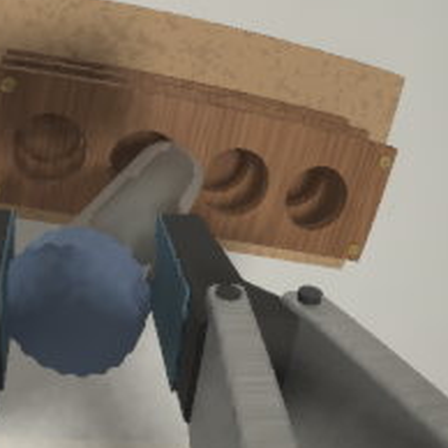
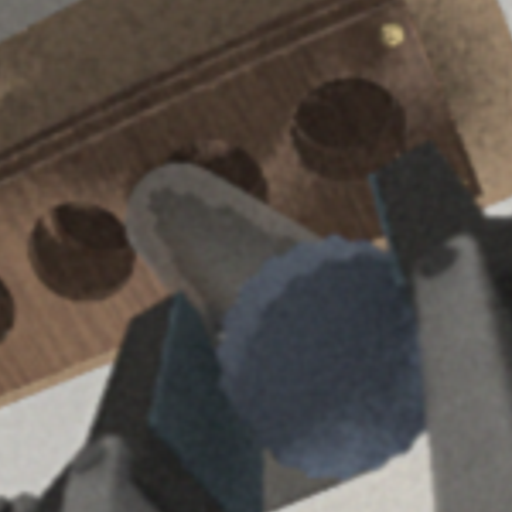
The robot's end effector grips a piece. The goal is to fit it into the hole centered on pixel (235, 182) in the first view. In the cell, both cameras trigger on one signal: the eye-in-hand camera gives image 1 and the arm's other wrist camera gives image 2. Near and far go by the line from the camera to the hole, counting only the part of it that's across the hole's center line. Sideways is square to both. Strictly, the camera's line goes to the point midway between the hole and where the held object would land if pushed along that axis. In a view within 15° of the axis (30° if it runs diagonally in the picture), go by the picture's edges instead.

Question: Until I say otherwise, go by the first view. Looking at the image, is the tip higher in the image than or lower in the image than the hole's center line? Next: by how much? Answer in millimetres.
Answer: higher, 4.3 mm
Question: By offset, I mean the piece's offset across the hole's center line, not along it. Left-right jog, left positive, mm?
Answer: -25.7 mm
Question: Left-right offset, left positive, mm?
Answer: 25.7 mm
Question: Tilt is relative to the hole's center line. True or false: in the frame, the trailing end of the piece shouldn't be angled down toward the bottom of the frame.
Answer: False
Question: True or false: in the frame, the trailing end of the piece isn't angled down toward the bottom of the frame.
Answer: True
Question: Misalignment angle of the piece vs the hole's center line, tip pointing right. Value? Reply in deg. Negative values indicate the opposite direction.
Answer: 20.9
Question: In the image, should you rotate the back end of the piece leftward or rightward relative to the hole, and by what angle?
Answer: Rightward, 20.9°
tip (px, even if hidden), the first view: (168, 174)
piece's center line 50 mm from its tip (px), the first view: (131, 225)
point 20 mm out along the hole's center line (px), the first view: (251, 203)
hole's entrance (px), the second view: (81, 253)
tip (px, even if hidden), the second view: (177, 216)
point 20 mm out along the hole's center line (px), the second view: (63, 291)
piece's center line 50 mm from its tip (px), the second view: (240, 271)
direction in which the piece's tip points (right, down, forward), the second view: [-0.32, -0.24, 0.92]
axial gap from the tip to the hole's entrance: 5.0 mm
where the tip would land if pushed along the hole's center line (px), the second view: (180, 208)
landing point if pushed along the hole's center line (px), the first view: (166, 170)
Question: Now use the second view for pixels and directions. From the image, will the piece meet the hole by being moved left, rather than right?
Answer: Yes
